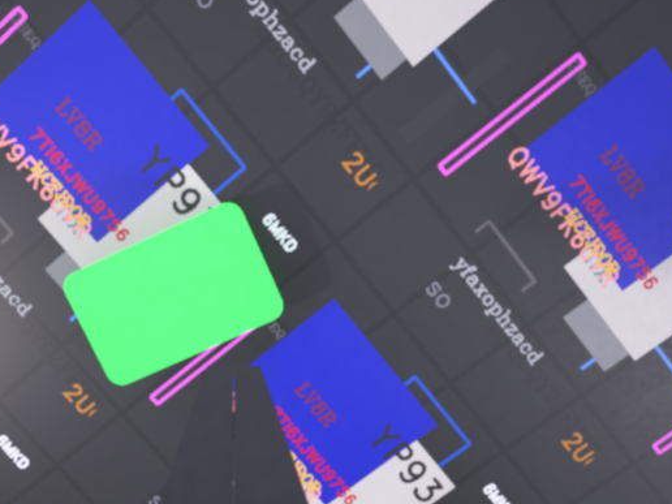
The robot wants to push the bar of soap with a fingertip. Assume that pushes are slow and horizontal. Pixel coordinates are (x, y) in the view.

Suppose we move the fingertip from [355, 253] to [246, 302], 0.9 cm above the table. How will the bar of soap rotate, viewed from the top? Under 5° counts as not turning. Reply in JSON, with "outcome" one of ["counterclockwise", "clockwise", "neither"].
{"outcome": "clockwise"}
